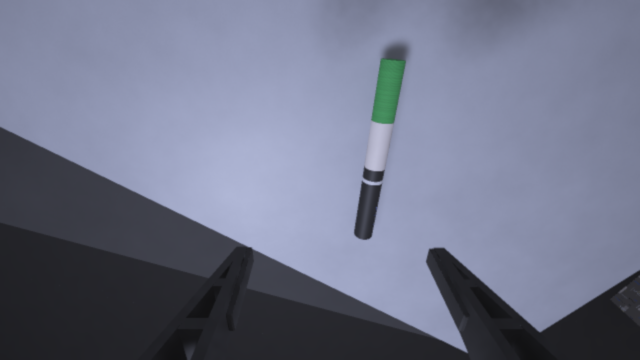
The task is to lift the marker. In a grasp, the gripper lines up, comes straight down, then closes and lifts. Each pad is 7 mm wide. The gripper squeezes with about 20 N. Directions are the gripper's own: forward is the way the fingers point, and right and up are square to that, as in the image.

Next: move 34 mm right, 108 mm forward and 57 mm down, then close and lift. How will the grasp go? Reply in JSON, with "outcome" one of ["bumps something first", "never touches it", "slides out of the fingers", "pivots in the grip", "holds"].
{"outcome": "slides out of the fingers"}
